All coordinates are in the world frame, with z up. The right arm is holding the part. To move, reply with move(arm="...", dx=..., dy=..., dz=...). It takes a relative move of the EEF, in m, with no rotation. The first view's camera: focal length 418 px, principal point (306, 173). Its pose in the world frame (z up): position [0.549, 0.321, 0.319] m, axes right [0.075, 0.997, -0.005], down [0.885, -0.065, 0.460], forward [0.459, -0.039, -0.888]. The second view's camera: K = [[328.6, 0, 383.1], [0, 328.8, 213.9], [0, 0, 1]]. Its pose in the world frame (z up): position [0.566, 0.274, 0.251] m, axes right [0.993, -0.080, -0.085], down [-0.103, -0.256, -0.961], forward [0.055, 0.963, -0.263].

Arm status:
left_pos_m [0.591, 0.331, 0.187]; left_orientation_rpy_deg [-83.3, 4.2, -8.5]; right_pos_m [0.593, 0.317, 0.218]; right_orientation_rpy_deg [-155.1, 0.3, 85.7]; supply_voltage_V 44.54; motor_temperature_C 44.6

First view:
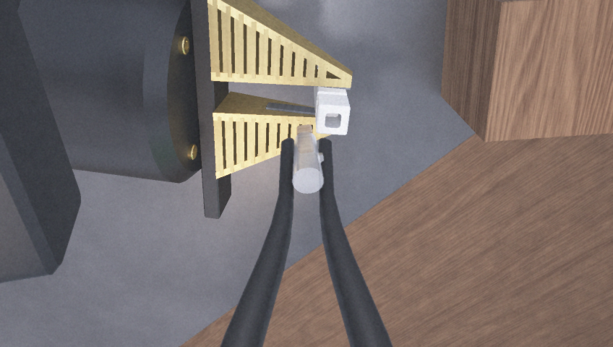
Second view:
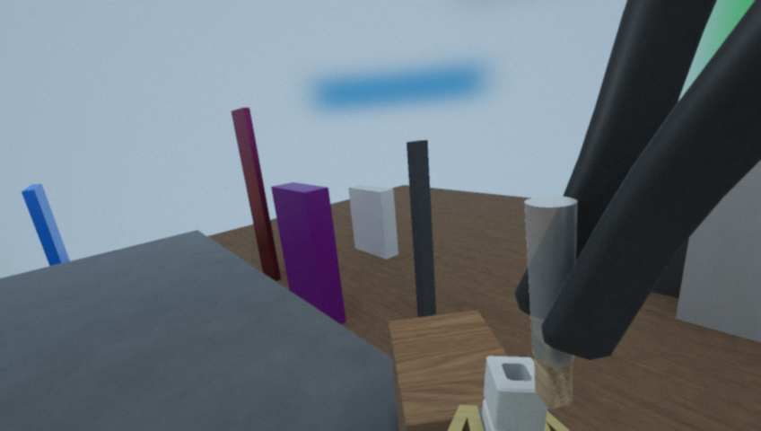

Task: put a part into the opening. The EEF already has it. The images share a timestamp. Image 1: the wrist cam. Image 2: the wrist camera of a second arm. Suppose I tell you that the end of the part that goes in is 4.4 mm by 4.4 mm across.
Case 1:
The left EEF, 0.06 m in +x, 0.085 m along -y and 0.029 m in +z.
move(arm="left", dx=0.060, dy=-0.085, dz=0.029)
